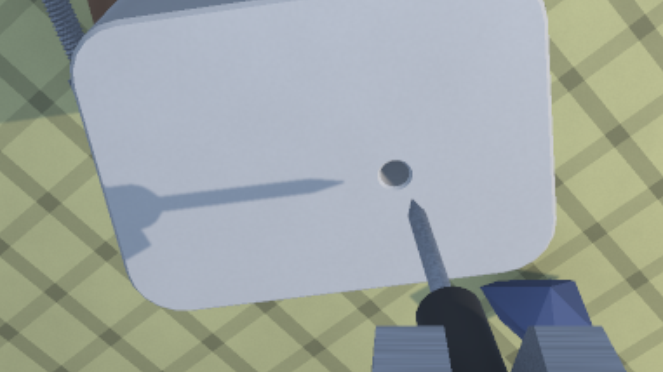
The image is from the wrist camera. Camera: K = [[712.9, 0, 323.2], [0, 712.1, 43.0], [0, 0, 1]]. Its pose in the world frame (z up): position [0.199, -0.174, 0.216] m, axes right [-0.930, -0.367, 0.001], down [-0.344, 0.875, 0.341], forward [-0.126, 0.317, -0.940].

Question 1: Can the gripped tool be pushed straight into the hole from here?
No. Tilt the gripped tool's back end 3° left, pivoting on its tip. Shift the gripped tool 1.9 mm left. Then slide it straight in.
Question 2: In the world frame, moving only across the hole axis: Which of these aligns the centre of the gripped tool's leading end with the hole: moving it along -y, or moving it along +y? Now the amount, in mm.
0.8 mm +y
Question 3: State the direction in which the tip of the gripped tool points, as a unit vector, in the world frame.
[0.05, 0.03, -1.00]
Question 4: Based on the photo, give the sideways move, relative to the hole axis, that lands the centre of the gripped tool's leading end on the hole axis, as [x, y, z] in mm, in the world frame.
[1.7, 0.8, 0.0]
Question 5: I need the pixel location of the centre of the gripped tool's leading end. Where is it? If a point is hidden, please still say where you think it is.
(412, 200)
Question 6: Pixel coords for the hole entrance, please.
(395, 175)
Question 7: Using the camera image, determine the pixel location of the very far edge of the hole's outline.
(397, 187)
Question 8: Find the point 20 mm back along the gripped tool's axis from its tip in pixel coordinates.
(439, 285)
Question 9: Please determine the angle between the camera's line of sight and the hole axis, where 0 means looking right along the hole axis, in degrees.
31
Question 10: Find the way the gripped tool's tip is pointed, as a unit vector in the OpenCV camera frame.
[-0.06, -0.33, 0.94]
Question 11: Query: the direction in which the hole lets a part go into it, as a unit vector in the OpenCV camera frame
[0.00, -0.34, 0.94]
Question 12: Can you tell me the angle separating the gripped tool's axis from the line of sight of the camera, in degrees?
34
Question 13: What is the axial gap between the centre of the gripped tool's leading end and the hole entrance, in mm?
7.8
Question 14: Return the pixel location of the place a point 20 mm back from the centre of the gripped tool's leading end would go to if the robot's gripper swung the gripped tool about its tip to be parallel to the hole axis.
(430, 287)
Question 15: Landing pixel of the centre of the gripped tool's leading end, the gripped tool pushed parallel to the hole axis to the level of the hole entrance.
(406, 174)
